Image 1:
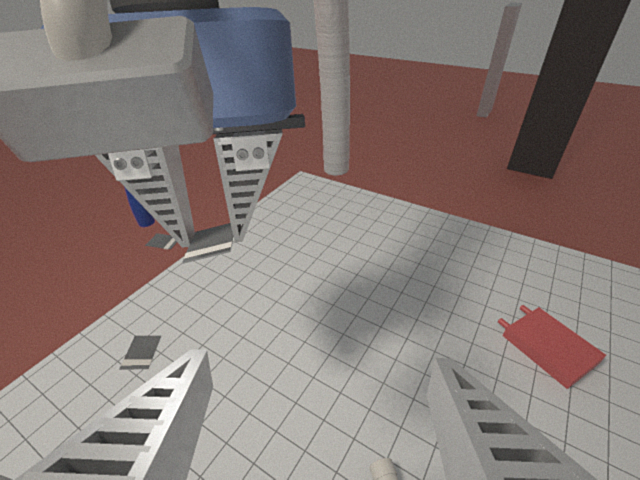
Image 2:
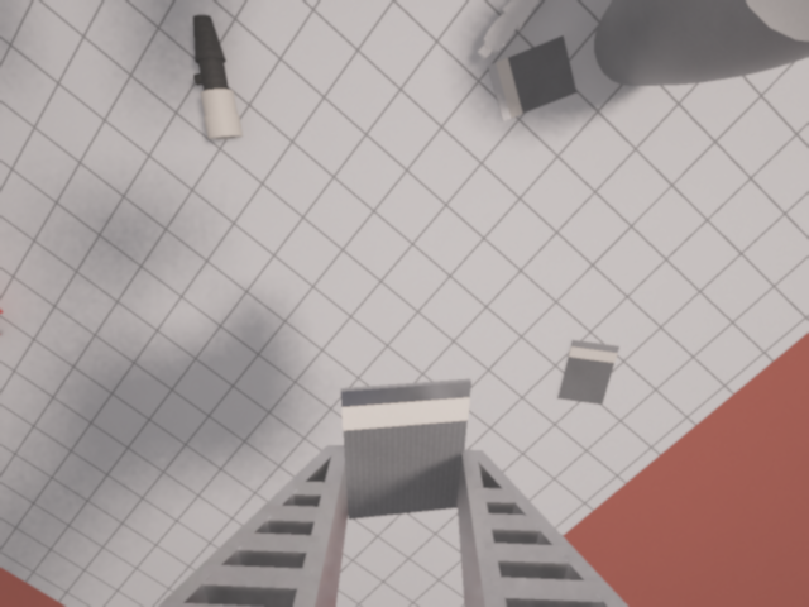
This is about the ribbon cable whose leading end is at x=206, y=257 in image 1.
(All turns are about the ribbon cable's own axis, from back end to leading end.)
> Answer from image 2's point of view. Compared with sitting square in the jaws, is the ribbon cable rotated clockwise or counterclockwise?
counterclockwise
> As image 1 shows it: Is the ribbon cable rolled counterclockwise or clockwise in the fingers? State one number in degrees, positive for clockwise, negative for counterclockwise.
-9
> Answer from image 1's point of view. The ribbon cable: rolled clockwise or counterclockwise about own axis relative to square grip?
counterclockwise
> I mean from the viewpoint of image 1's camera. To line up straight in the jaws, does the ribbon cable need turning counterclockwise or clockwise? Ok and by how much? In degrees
clockwise, 9°
